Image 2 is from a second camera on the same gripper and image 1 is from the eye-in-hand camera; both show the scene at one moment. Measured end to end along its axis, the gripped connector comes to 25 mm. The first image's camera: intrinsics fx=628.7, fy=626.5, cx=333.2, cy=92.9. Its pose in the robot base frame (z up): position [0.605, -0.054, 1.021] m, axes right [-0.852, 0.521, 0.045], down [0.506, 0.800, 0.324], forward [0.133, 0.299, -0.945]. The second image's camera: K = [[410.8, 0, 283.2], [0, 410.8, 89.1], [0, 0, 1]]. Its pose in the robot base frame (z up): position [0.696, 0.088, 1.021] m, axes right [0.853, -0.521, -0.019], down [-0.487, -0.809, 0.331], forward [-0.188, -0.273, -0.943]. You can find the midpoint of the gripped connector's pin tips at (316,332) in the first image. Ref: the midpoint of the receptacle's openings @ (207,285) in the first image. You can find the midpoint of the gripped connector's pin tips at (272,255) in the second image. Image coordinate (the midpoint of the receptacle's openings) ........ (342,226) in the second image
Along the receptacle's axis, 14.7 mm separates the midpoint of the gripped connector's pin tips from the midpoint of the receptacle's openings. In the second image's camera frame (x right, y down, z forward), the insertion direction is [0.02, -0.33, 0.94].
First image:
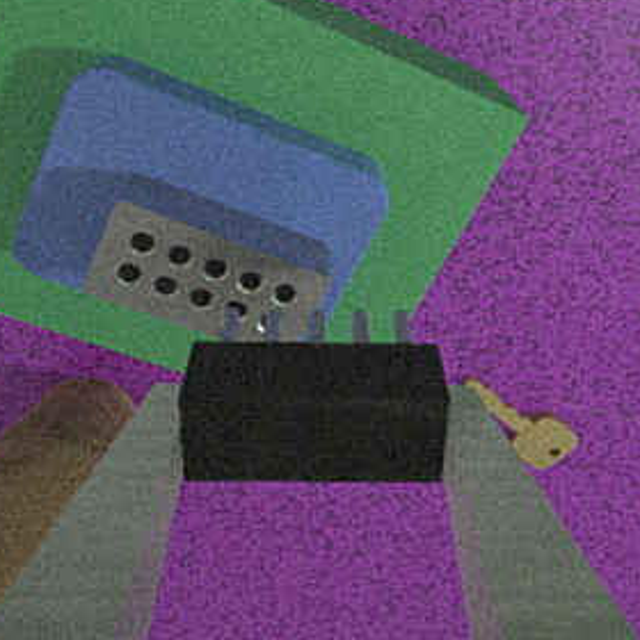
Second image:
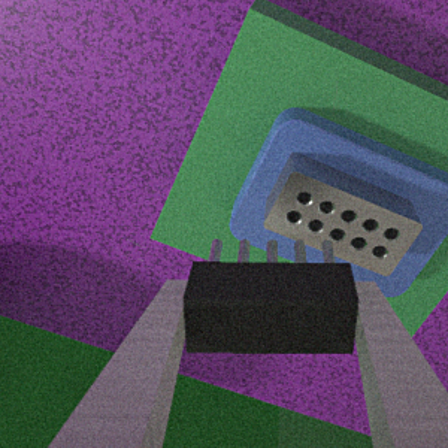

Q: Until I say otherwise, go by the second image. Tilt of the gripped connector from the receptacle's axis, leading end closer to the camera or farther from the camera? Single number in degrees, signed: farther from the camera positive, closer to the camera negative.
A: 0
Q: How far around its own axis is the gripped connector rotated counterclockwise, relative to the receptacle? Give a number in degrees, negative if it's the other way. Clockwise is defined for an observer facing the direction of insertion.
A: 24
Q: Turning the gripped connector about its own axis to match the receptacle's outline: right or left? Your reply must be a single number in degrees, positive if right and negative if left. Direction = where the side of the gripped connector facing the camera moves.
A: 24
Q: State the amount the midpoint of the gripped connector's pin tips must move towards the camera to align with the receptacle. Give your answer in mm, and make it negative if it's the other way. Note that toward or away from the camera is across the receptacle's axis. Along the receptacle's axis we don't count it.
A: -2
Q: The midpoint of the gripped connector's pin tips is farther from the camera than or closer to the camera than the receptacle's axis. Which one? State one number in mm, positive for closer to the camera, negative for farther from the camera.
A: 2
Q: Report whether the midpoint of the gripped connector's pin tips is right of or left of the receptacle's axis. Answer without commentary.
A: left
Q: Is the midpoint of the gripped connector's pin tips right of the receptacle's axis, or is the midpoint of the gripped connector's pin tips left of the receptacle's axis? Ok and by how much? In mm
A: 23 mm left
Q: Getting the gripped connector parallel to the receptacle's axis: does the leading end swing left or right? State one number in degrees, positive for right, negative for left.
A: 2
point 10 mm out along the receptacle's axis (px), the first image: (200,316)
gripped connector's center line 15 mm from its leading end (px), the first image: (314,393)
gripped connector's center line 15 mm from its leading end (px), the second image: (271,295)
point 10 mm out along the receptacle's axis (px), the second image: (346,247)
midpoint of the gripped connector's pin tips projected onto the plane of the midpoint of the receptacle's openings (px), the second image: (274,223)
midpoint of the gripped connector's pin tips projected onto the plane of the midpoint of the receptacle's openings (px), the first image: (314,285)
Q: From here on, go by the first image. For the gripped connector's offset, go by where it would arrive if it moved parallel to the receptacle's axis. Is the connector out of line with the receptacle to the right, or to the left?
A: right
